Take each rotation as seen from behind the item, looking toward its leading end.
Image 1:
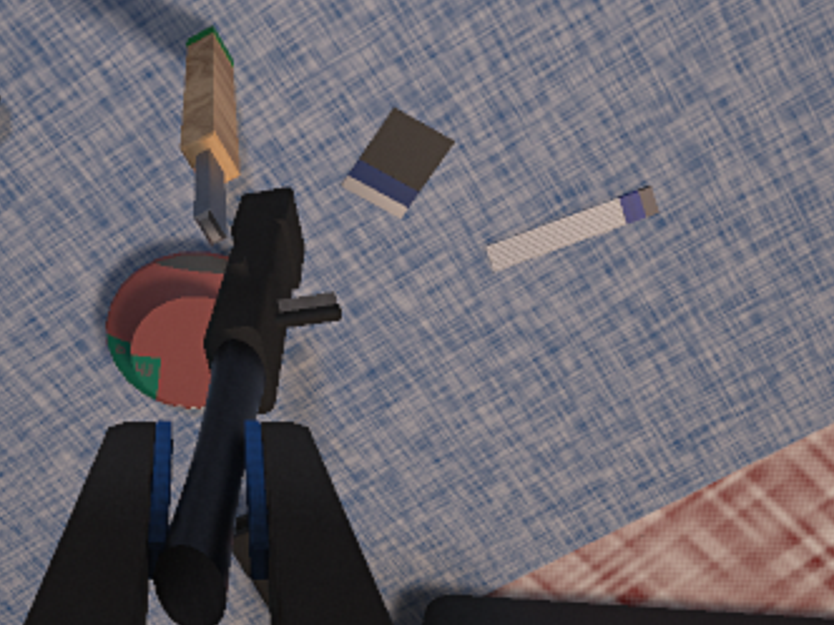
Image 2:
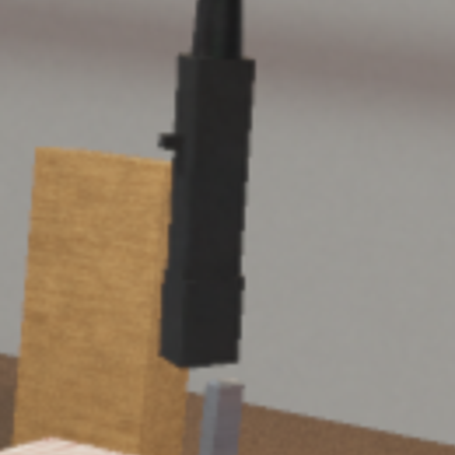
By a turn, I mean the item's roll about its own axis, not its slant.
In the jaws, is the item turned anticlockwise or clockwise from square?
Anticlockwise
